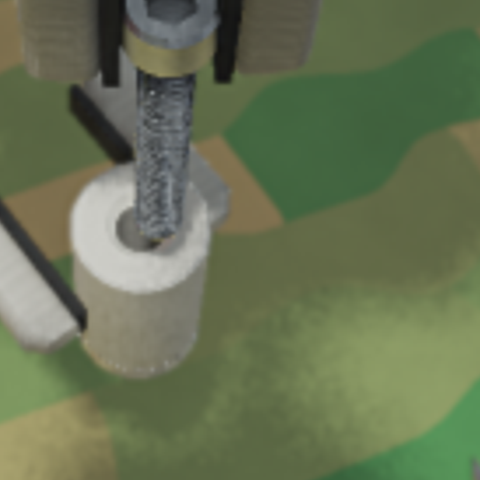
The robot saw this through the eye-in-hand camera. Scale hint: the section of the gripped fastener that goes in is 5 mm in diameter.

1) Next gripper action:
Shift the gripped fastener 1.8 mm to the left and 4.0 mm away from the viewer. Then guide it straight in.
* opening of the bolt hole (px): (140, 224)
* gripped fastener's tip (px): (158, 217)
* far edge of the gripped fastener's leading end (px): (159, 195)
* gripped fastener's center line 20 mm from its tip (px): (164, 120)
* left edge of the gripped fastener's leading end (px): (134, 216)
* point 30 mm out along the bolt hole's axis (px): (146, 82)
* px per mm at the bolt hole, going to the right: 9.4
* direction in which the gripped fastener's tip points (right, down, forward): [0.01, 0.58, 0.82]
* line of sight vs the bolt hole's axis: 24°
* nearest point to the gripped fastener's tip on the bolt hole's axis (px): (142, 180)
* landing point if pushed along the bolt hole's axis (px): (155, 260)
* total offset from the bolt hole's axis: 4.3 mm
